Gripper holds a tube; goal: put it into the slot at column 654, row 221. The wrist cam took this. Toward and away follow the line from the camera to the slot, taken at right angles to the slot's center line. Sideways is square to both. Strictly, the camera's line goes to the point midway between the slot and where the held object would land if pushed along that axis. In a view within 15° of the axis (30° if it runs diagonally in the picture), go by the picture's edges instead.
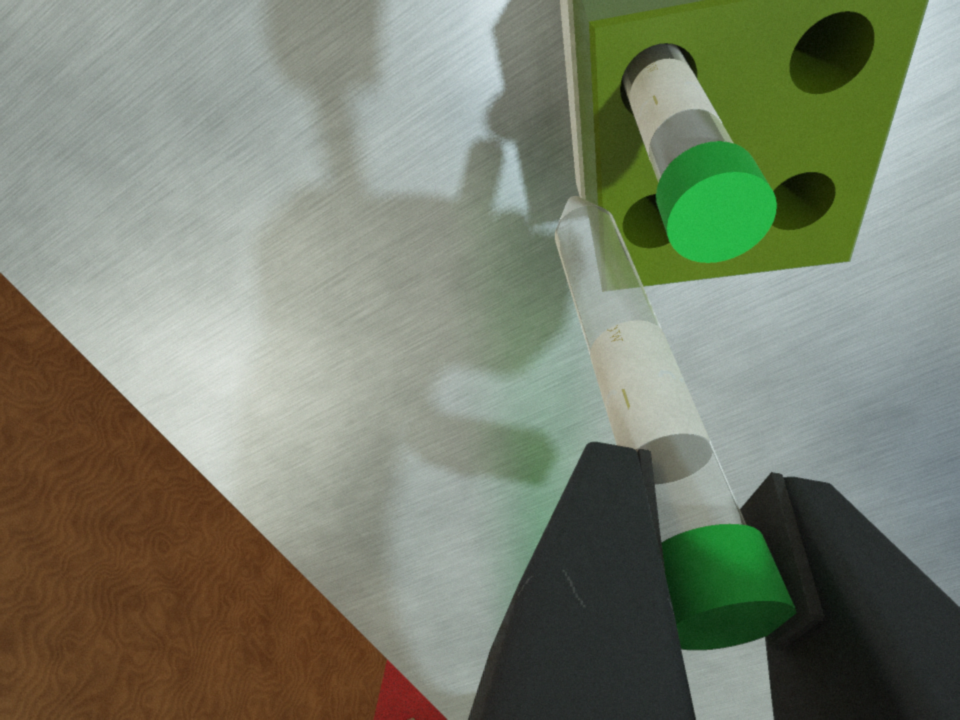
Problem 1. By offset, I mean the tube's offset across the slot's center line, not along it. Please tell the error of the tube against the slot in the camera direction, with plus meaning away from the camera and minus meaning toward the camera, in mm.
-19.9 mm
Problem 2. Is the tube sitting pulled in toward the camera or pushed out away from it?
Pulled in toward the camera, 19.9 mm.
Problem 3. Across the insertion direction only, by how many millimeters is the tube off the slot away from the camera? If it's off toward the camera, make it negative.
-19.9 mm
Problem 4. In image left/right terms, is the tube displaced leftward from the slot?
Yes
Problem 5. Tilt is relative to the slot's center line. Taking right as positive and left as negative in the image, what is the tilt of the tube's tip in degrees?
-6°
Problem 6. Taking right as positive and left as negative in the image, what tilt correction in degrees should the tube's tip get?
6°
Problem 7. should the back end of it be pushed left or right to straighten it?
left
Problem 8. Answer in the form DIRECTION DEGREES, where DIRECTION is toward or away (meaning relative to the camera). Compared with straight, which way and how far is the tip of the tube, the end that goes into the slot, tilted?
toward 4
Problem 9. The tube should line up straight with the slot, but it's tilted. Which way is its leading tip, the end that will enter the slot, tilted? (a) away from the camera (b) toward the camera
b
